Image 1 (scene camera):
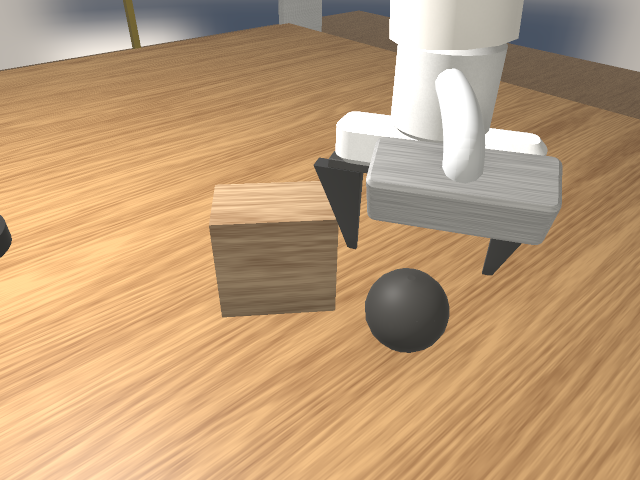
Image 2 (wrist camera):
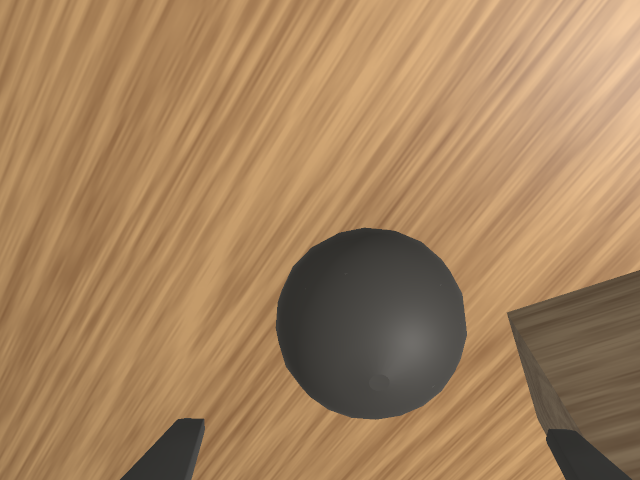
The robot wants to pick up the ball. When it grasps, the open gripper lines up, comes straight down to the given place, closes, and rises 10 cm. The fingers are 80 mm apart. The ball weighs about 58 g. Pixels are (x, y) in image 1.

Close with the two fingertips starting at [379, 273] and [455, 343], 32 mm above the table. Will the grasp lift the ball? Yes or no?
Yes
